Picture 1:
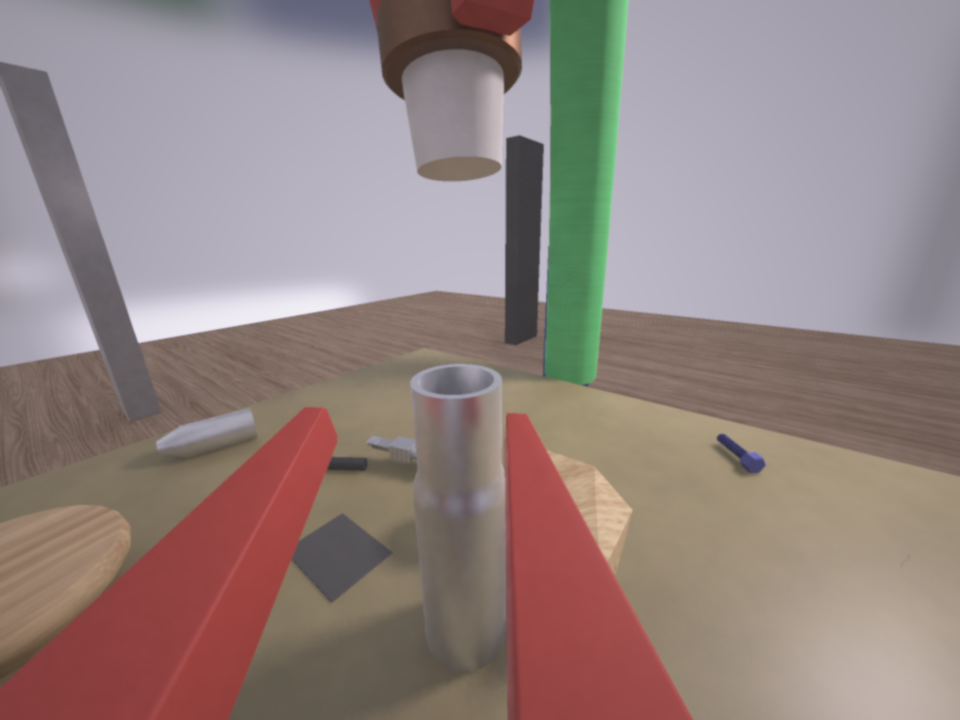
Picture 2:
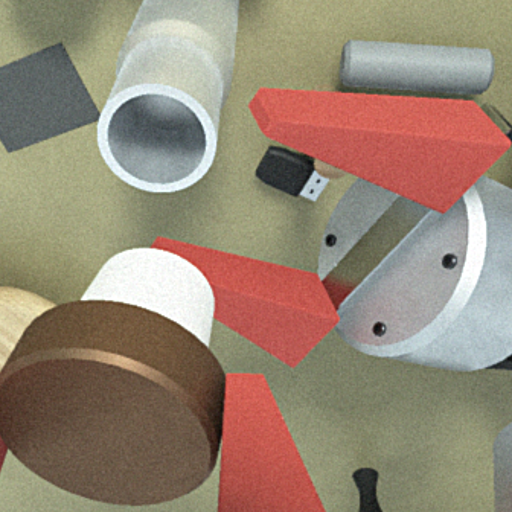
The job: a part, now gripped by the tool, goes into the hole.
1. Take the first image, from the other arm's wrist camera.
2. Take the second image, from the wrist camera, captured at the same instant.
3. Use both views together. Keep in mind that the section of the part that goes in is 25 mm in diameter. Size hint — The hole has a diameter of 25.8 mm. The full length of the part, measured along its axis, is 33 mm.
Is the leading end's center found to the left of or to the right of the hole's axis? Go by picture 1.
Right
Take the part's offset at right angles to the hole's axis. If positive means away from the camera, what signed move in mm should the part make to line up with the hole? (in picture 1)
+6.8 mm
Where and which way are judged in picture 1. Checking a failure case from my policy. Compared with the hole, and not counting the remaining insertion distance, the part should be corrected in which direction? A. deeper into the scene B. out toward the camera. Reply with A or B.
A
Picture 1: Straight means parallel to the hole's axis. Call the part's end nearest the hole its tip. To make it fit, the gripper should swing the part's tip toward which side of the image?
Left
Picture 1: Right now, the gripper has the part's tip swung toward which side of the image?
Right
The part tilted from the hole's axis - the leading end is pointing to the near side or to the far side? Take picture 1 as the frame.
Near side
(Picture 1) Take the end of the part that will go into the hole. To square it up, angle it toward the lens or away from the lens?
Away from the lens
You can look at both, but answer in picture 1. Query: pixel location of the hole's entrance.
[456, 379]
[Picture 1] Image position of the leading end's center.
[459, 170]
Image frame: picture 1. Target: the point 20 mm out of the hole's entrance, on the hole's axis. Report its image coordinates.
[454, 321]
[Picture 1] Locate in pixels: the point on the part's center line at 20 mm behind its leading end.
[453, 84]
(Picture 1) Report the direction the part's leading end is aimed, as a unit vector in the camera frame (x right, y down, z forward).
[0.07, 0.97, 0.22]
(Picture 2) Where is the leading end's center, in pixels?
[155, 297]
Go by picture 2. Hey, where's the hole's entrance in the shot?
[156, 140]
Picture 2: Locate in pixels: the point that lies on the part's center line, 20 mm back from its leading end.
[125, 375]
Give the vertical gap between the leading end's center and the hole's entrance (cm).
6.25
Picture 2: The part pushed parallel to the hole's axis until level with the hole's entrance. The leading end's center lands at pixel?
[185, 142]
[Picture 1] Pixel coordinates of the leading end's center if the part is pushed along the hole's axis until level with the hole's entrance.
[466, 386]
